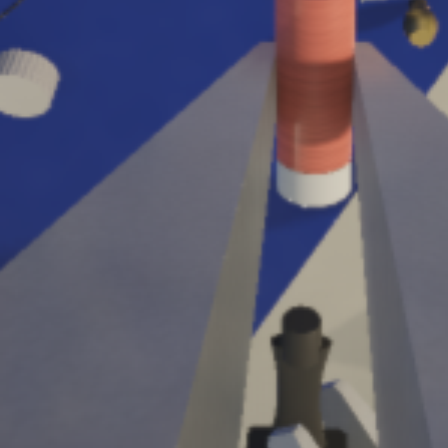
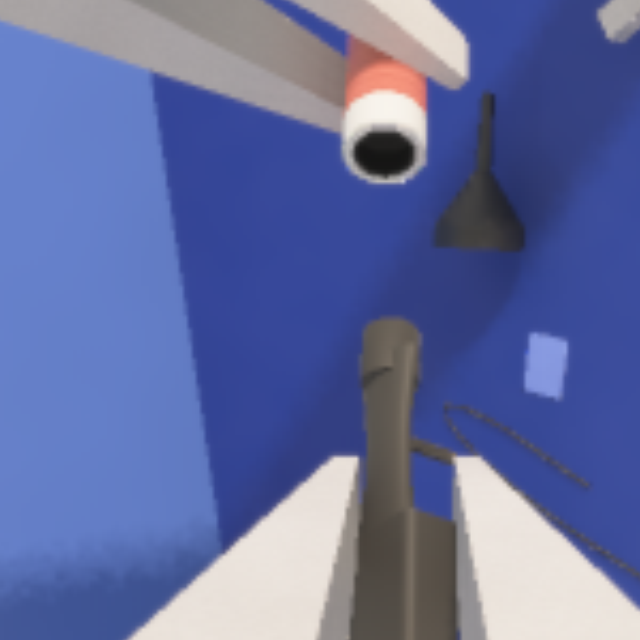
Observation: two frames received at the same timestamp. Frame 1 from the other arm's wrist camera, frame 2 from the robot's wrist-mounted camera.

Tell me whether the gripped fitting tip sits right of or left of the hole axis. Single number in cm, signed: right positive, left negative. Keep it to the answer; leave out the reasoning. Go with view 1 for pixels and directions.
-0.20
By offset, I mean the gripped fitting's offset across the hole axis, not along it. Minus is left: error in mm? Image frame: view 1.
-2.0 mm
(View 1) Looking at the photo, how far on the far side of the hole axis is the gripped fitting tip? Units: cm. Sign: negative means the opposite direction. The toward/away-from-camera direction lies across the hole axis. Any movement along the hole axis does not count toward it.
+0.33
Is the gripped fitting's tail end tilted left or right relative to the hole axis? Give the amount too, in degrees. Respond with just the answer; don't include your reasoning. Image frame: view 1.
left, 1.7°
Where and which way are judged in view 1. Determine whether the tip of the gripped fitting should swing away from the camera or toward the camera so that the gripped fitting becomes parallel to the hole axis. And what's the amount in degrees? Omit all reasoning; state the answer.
away, 0.7°
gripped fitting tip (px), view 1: [301, 319]
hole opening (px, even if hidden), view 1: [313, 187]
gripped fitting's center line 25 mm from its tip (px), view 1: [297, 417]
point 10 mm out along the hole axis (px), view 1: [313, 235]
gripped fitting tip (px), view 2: [391, 333]
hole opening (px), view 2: [384, 154]
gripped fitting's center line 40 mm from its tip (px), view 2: [383, 605]
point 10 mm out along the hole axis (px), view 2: [383, 202]
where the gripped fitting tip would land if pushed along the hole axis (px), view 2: [394, 171]
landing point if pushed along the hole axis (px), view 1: [302, 177]
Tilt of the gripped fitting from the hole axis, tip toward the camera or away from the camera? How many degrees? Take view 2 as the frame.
toward, 1.8°
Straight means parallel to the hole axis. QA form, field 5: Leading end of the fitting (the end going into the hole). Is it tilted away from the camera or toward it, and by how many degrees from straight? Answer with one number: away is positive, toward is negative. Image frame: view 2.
-1.8°
